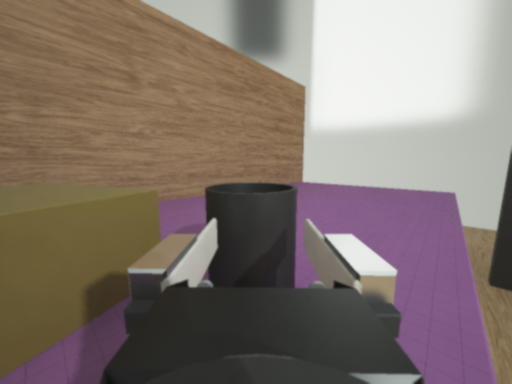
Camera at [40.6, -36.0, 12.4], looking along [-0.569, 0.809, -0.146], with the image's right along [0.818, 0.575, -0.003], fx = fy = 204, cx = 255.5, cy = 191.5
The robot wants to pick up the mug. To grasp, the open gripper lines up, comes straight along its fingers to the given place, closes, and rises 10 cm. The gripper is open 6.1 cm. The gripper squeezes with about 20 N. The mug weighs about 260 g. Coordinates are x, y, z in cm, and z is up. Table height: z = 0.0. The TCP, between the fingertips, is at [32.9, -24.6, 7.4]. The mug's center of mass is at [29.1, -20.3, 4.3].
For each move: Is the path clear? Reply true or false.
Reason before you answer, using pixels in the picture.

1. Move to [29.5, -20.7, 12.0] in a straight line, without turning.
Path of the gripper's tip: [260, 234] to [253, 165]
Height above the table: 7.4 cm to 12.0 cm
After 2.5 cm, a finger hits the mug at [217, 192].
Answer: false
